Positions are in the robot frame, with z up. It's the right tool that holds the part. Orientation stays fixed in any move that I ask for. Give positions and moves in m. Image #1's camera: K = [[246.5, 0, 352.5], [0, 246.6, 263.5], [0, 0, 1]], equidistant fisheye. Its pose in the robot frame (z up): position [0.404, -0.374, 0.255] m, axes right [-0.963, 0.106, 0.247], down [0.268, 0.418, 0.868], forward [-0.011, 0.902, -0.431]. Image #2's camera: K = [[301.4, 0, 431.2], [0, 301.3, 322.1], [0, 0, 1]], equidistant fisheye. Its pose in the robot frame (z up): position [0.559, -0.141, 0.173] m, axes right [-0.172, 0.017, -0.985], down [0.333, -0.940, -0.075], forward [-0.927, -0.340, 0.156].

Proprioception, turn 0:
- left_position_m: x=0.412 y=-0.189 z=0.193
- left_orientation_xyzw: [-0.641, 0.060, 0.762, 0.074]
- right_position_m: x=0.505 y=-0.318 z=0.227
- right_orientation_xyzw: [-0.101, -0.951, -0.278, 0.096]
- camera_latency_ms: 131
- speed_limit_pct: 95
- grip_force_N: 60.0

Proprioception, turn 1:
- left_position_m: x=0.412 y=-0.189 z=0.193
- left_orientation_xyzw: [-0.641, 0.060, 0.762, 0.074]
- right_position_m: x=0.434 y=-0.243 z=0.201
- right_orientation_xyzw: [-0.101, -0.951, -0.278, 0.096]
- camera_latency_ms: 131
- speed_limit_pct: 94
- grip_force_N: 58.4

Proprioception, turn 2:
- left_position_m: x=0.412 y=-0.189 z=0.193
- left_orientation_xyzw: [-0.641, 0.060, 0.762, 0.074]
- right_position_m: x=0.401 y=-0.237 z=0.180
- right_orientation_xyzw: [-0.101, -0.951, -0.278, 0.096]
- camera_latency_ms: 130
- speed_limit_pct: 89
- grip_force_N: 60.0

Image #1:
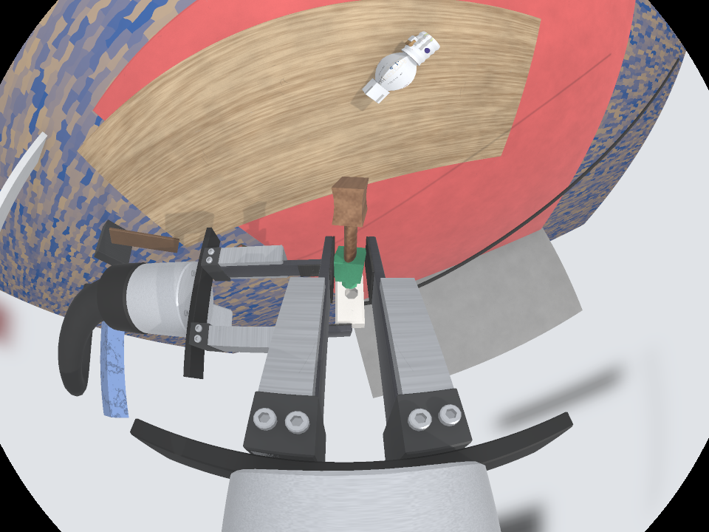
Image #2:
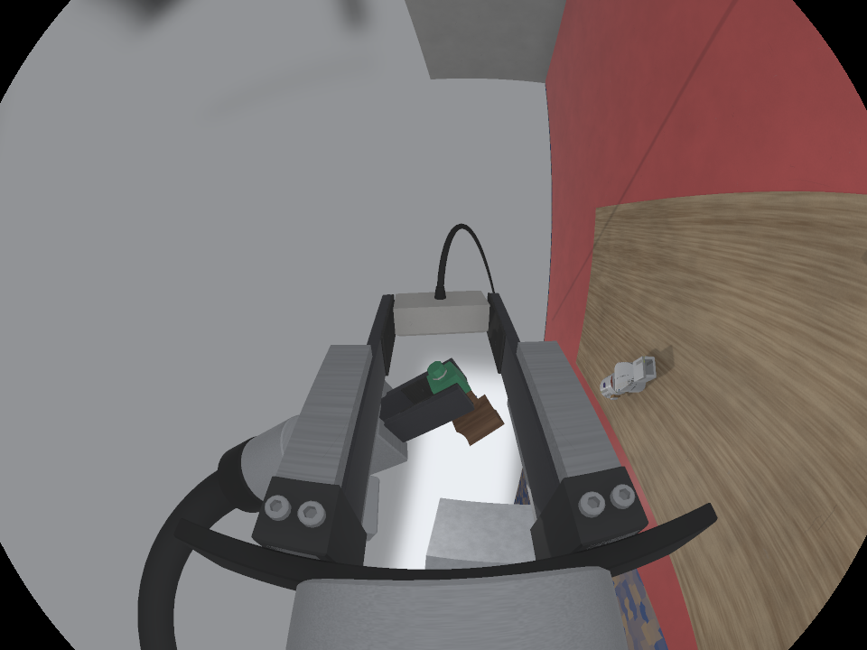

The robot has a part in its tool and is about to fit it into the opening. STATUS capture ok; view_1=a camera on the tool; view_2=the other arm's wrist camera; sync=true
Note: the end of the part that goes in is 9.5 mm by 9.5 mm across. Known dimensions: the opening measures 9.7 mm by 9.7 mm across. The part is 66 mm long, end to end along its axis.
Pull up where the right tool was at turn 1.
x=0.434 y=-0.243 z=0.201
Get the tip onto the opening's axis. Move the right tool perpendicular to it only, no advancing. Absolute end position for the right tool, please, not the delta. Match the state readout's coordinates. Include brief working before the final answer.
Now at x=0.401 y=-0.237 z=0.180
Move by x=-0.001 y=0.000 z=-0.004
x: 0.401 - 0.001 = 0.400
y: -0.237 + 0.000 = -0.237
z: 0.180 - 0.004 = 0.176
Answer: x=0.400 y=-0.237 z=0.176
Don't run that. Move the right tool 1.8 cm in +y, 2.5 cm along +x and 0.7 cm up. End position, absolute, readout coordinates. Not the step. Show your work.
Now at x=0.401 y=-0.237 z=0.180
Move by x=0.025 y=0.018 z=0.007
x: 0.401 + 0.025 = 0.426
y: -0.237 + 0.018 = -0.219
z: 0.180 + 0.007 = 0.187
Answer: x=0.426 y=-0.219 z=0.187
